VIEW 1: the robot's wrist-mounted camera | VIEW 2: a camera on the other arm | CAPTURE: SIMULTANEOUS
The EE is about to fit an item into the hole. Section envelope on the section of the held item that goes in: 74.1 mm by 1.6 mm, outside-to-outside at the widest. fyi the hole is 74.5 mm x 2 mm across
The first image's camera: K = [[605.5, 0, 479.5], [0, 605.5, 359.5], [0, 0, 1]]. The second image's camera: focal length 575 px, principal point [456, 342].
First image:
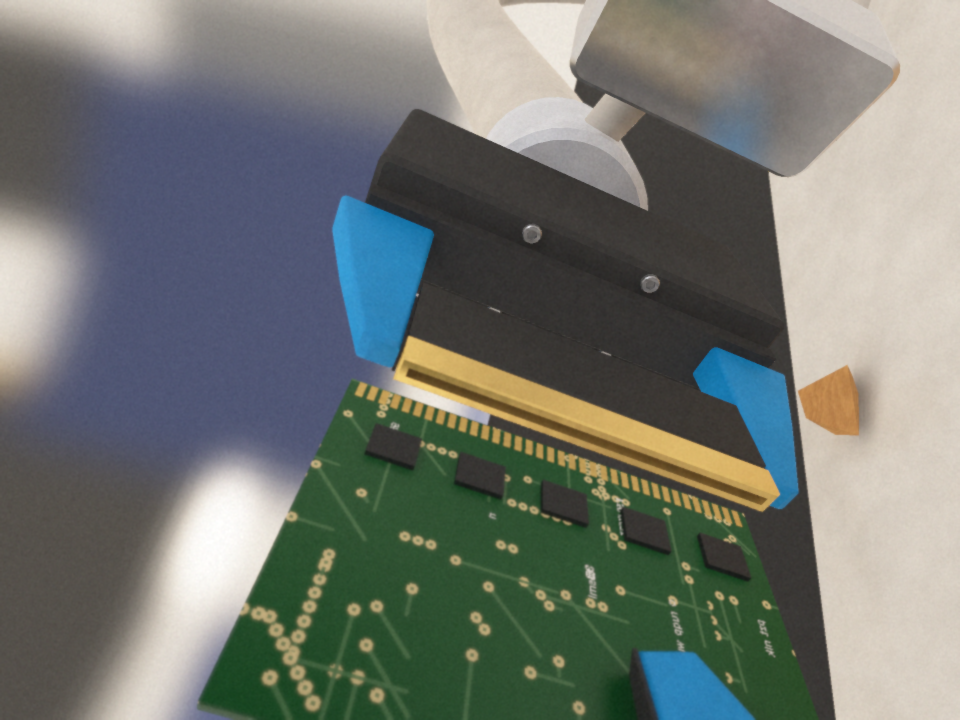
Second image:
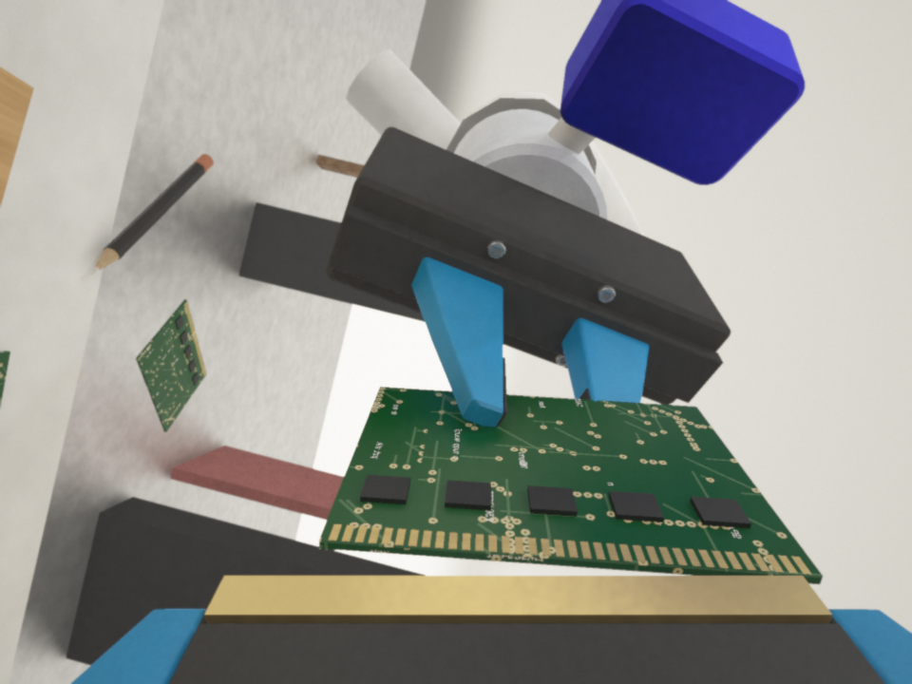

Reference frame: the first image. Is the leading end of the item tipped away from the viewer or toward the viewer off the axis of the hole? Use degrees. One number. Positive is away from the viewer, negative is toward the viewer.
1
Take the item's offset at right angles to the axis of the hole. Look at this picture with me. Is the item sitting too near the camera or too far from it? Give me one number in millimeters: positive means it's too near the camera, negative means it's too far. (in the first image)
+4.0 mm
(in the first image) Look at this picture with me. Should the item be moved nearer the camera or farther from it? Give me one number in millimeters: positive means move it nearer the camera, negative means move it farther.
-4.0 mm
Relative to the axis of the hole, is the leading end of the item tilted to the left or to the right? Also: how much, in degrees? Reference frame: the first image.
right, 2°
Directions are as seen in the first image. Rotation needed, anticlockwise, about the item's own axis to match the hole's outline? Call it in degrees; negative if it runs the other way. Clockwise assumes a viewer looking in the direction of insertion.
-3
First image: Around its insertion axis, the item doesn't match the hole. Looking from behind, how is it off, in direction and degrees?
Counter-clockwise by 3°
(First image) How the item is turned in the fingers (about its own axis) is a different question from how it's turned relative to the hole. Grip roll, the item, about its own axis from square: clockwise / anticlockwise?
clockwise
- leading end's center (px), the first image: [553, 451]
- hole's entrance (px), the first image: [596, 440]
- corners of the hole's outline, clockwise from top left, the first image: [415, 370], [762, 496], [756, 503], [411, 378]
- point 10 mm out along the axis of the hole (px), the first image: [602, 479]
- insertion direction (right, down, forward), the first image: [0.05, -0.55, 0.83]
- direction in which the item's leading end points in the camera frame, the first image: [0.09, -0.54, 0.84]
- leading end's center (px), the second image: [567, 563]
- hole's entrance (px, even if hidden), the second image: [512, 589]
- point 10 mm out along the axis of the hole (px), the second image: [506, 539]
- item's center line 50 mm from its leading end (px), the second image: [538, 406]
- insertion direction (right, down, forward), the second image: [0.00, 0.36, -0.93]
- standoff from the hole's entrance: 6.0 mm
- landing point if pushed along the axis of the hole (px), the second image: [575, 594]
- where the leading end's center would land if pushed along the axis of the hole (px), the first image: [551, 429]
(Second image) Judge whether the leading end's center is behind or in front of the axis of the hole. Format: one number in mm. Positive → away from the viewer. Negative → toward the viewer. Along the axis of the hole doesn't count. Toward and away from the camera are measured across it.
2.6
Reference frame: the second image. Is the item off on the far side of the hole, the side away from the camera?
Yes
